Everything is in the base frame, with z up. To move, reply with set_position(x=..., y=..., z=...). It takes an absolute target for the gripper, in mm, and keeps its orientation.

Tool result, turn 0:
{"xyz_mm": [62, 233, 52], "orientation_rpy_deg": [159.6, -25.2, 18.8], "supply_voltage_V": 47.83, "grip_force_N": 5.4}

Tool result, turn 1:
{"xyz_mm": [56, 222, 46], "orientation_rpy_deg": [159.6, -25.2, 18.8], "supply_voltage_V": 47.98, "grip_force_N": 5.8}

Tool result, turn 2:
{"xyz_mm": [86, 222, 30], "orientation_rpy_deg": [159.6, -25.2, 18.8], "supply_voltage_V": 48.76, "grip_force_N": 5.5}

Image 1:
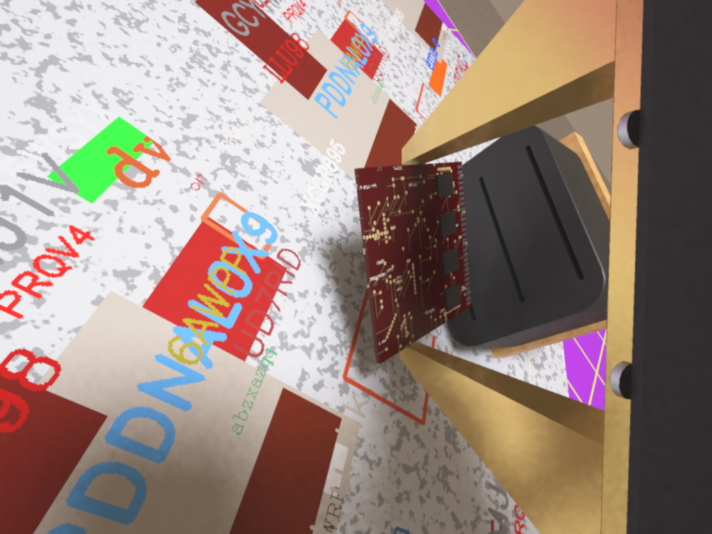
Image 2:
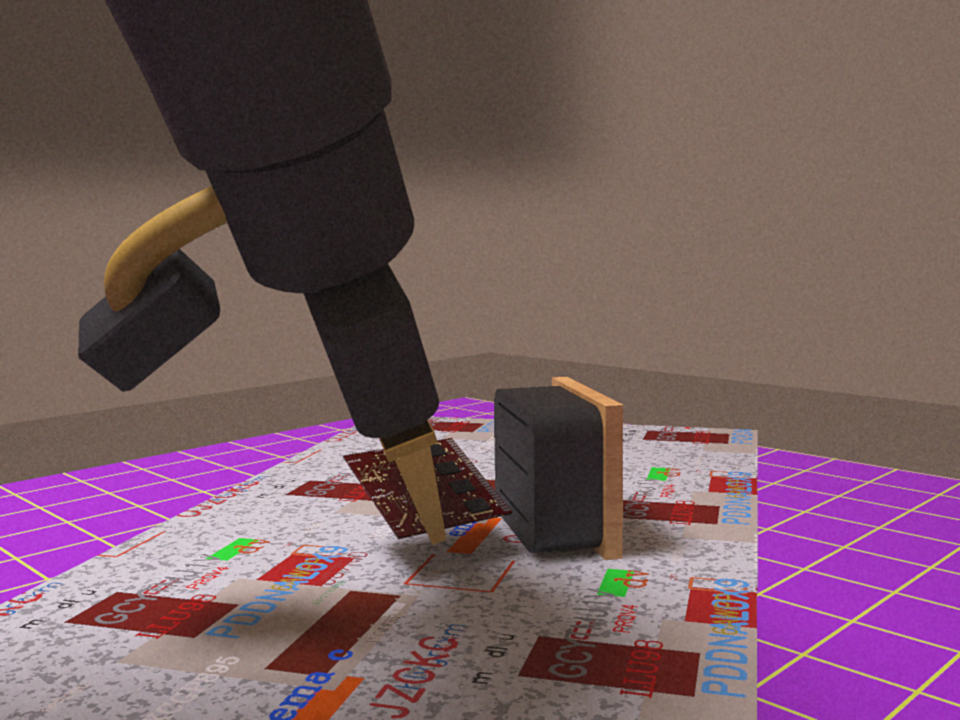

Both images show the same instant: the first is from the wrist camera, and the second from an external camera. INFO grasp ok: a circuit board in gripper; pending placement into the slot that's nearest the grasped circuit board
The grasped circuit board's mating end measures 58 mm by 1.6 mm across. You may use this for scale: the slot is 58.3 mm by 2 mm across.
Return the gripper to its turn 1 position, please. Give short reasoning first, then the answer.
Now at [86, 222, 30]
Move by [-30, 0, 16]
x: 86 - 30 = 56
y: 222 + 0 = 222
z: 30 + 16 = 46
Answer: set_position(x=56, y=222, z=46)
